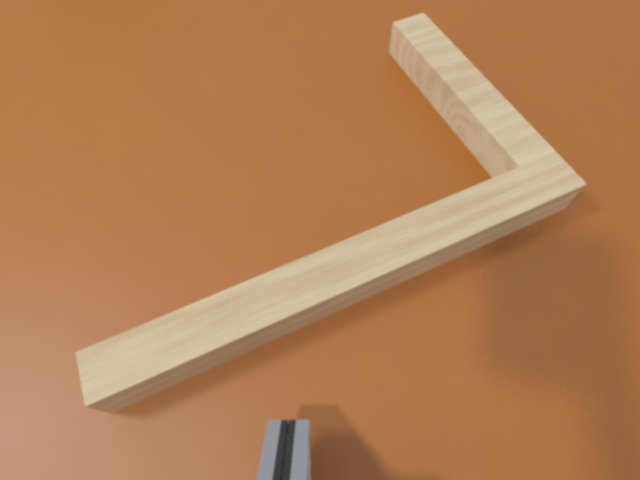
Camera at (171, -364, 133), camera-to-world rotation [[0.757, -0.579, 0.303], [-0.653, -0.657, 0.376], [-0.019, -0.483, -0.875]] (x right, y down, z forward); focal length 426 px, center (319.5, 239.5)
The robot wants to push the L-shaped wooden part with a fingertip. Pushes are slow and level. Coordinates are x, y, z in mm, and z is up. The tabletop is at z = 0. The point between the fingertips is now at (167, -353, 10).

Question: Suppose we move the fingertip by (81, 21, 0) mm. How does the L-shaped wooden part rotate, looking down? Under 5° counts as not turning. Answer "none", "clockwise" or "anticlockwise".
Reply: none

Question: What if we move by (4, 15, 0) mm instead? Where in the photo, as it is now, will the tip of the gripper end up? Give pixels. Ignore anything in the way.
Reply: (269, 393)
